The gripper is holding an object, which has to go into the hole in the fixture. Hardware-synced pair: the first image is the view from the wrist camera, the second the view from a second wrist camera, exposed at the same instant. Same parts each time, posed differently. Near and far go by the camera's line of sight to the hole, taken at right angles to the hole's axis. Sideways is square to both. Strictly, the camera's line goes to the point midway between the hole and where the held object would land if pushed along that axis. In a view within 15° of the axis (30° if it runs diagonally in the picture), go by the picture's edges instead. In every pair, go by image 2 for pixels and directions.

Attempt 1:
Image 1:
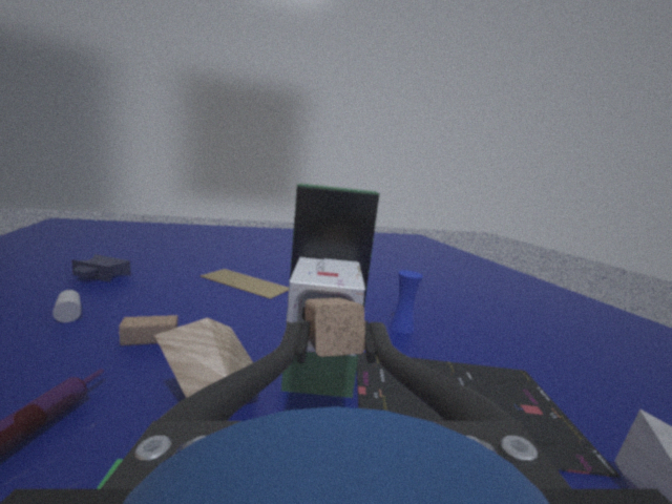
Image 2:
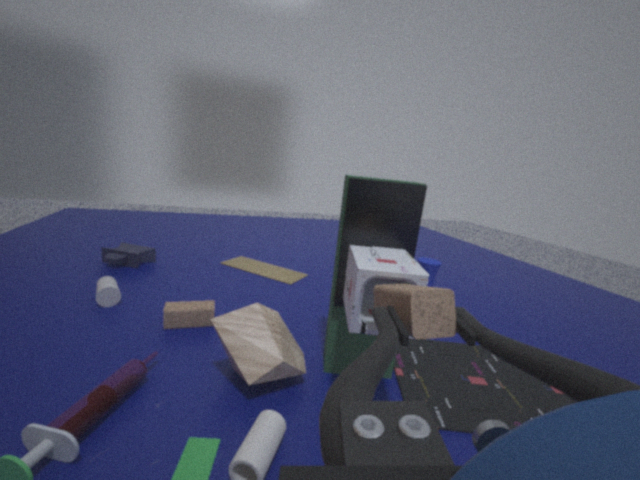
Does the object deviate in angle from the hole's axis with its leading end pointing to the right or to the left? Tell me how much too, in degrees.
18° left
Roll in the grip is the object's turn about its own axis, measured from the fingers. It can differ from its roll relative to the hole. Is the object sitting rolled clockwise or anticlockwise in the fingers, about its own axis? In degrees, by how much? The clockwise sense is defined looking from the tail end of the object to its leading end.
2° anticlockwise
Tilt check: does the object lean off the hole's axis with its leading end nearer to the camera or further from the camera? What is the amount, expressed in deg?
12° further
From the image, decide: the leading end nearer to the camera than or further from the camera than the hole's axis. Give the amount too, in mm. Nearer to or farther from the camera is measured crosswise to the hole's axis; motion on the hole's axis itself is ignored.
2.4 mm nearer
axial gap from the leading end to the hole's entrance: 4.0 mm

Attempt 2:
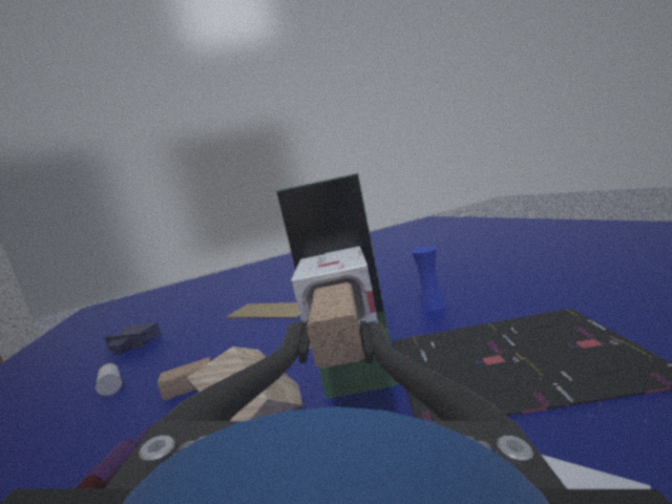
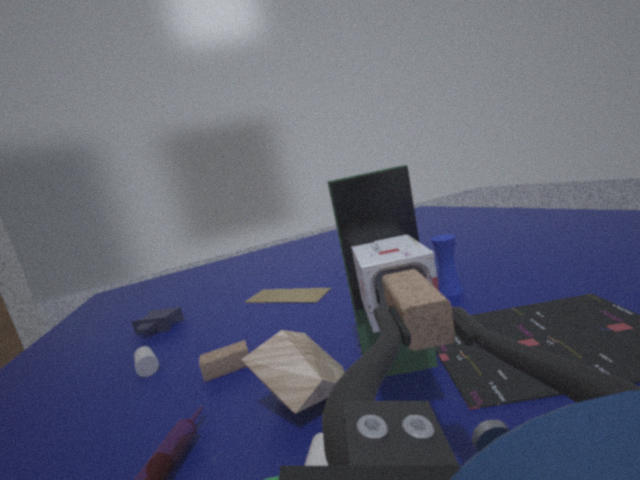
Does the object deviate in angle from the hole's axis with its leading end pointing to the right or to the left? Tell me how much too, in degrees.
0°
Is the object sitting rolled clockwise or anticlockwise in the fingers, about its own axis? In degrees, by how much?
12° anticlockwise
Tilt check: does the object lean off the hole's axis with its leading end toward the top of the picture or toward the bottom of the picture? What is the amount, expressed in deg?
0°
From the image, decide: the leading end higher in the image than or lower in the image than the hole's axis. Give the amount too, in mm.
2.3 mm higher
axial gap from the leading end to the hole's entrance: 0.2 mm

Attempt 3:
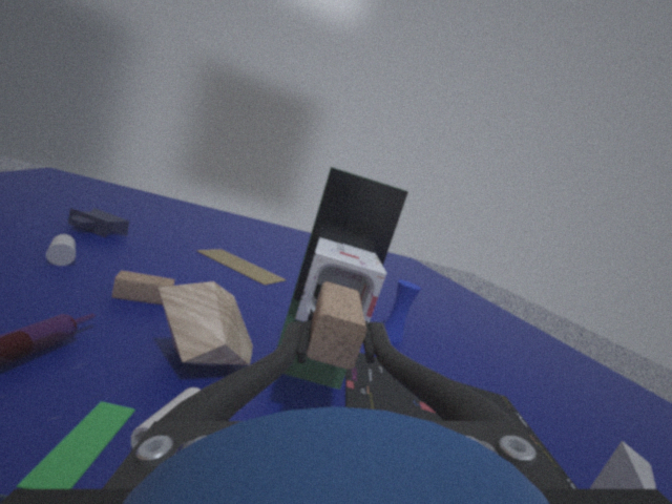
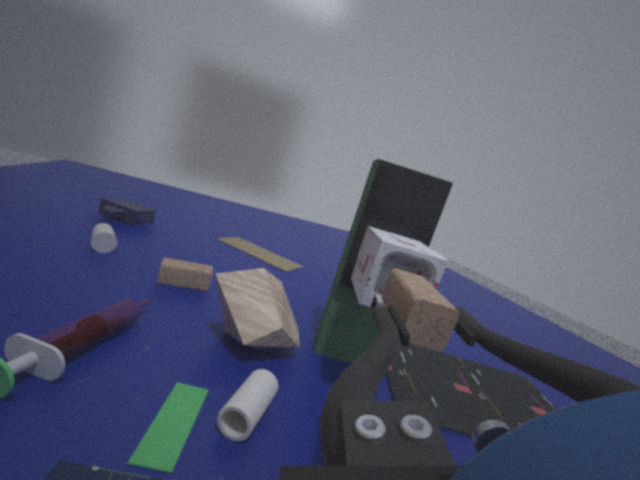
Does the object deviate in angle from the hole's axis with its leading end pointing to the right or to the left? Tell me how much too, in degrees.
0°
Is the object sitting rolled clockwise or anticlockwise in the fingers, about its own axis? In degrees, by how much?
17° clockwise
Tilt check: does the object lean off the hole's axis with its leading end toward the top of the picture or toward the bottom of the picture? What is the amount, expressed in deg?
0°
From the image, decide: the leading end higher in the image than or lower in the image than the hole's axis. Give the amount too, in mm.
1.2 mm lower
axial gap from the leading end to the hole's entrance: 6.0 mm

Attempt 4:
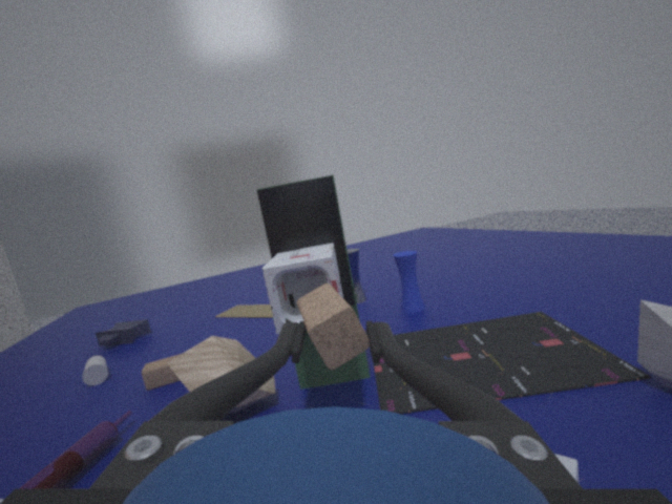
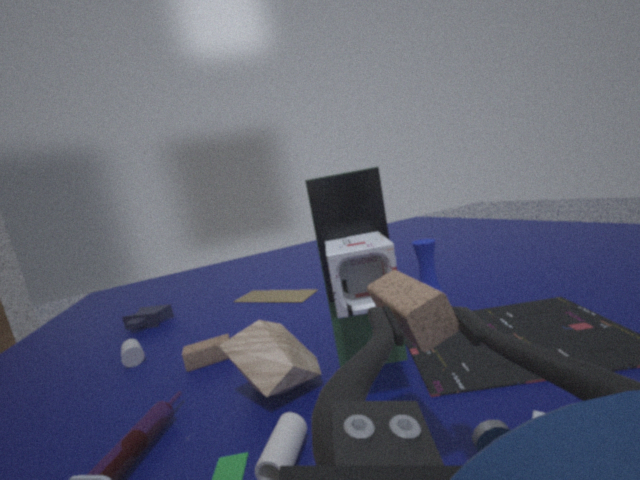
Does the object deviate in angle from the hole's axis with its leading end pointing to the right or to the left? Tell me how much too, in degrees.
12° left
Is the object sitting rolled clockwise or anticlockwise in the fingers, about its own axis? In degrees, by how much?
28° anticlockwise
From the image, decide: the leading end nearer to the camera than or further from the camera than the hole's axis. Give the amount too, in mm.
5.6 mm further
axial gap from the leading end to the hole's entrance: 13.2 mm

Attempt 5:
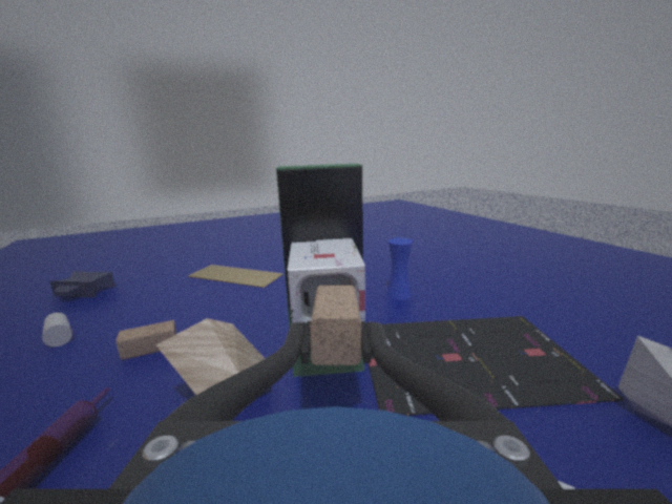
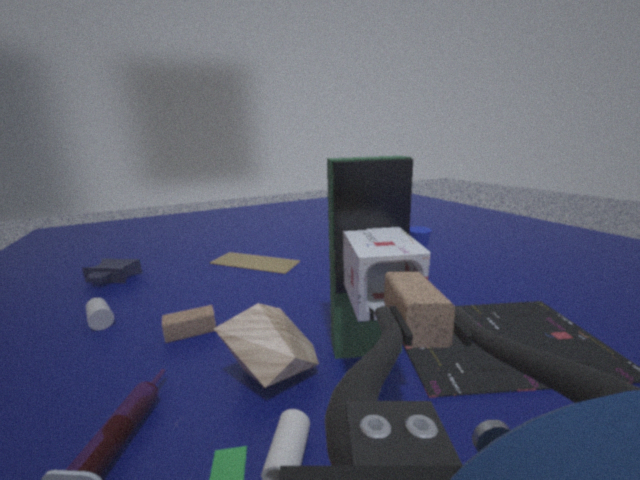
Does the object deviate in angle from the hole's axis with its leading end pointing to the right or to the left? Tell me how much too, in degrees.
0°
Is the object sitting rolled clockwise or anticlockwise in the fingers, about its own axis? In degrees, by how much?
0°
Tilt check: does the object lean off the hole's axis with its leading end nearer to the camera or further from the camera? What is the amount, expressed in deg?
8° further
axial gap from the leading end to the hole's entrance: 2.9 mm

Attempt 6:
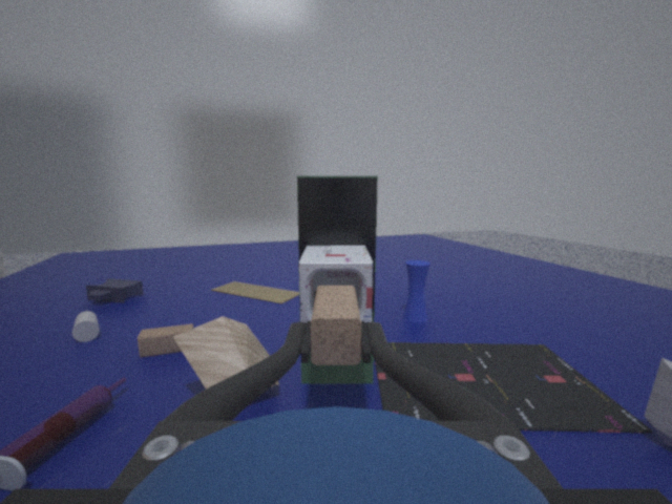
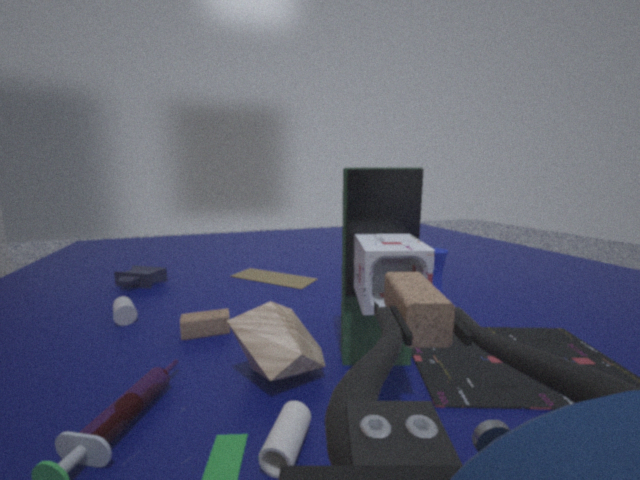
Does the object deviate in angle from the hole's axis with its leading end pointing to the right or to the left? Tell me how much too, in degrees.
0°
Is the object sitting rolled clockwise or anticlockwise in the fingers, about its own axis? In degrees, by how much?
0°
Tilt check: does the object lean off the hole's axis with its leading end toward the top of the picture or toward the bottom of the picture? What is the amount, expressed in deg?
0°
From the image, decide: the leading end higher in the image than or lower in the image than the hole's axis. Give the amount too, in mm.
0.0 mm
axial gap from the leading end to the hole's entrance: 8.2 mm
